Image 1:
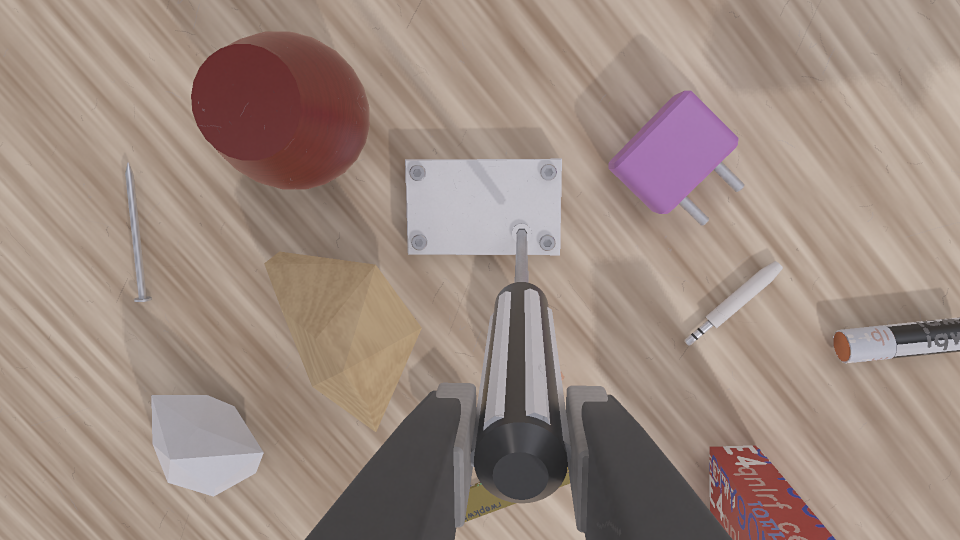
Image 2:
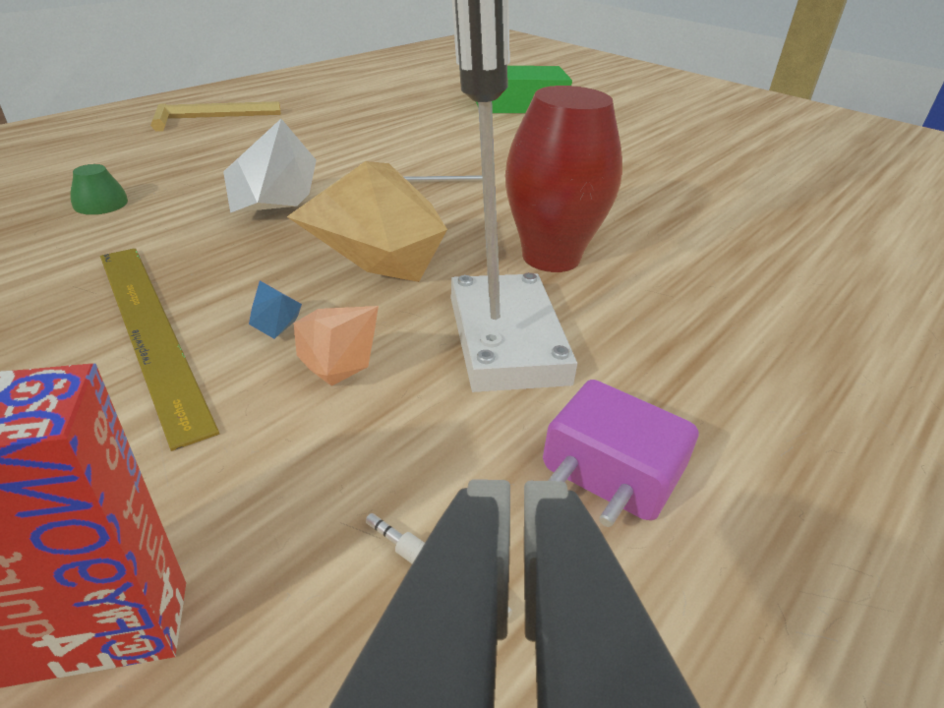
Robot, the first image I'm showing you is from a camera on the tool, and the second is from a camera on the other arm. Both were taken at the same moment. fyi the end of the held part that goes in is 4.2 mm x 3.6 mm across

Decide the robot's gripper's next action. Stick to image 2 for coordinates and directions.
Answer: Swing the held part's back end 6° to the right, pivoting on its tip. Shift the held part 0.9 mm to the left. Then guide it straight in.
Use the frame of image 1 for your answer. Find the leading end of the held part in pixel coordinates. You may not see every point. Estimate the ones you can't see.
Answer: [521, 234]
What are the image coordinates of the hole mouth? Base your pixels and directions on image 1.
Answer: [521, 233]
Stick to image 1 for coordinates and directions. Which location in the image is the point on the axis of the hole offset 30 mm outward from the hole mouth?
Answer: [521, 242]
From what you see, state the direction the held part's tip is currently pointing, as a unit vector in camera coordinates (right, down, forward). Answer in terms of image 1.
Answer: [0.07, -0.29, 0.96]
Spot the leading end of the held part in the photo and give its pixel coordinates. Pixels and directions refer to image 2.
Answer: [495, 317]
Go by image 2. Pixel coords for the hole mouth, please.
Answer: [491, 337]
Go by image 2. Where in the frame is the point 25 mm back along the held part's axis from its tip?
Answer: [492, 261]
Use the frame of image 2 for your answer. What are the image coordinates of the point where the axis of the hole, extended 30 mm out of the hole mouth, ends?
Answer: [496, 271]
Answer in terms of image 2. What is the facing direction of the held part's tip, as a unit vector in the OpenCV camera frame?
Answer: [0.06, 0.77, 0.63]
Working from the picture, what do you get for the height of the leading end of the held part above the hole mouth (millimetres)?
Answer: 9.8
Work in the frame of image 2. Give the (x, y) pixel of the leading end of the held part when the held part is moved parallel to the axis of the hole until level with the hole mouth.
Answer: [493, 337]
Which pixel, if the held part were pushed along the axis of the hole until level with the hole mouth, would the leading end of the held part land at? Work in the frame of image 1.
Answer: [521, 231]
